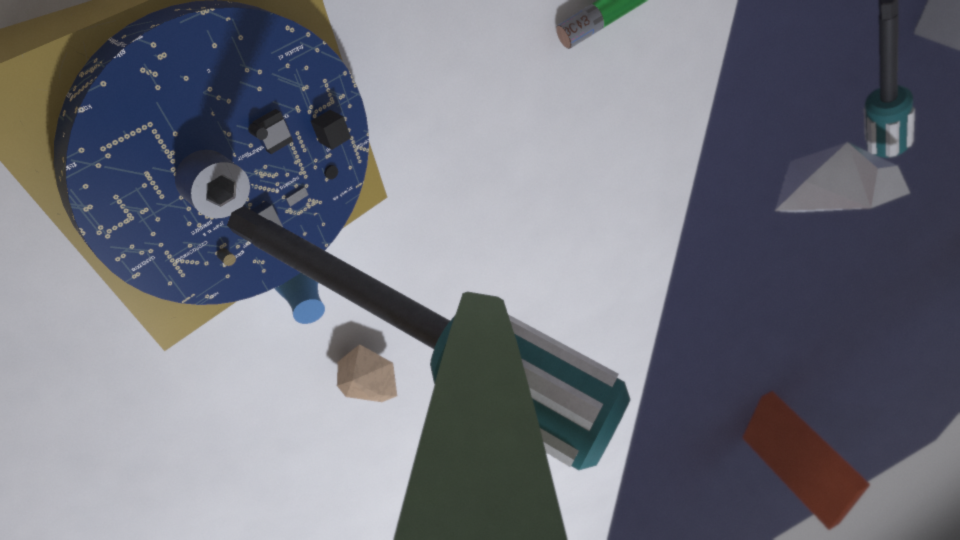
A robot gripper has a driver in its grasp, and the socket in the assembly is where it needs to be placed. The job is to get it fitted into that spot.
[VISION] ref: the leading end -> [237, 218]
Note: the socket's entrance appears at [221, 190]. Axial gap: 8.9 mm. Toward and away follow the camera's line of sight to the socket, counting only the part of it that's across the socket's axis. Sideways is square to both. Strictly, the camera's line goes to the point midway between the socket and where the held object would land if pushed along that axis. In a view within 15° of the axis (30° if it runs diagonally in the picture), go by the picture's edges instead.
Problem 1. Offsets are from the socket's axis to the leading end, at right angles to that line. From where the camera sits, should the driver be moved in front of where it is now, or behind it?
in front
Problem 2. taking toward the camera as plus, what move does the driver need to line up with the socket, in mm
+4.0 mm
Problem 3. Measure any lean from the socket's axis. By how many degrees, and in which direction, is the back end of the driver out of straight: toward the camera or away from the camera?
18°, away from the camera
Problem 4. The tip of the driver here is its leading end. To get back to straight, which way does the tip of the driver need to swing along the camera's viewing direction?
Away from the camera
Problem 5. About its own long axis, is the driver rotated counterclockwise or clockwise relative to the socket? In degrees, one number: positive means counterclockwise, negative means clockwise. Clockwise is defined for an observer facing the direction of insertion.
-17
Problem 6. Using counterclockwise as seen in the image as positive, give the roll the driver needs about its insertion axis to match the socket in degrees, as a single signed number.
17
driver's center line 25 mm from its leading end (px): [304, 256]
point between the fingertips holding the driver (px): [472, 331]
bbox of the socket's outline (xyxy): [207, 176, 235, 204]
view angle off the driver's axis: 53 deg
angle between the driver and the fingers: 62 deg
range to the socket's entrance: 19.6 cm
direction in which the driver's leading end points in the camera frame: [-0.85, -0.45, 0.27]
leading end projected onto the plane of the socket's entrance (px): [223, 206]
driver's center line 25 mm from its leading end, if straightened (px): [281, 255]
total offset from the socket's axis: 5.2 mm
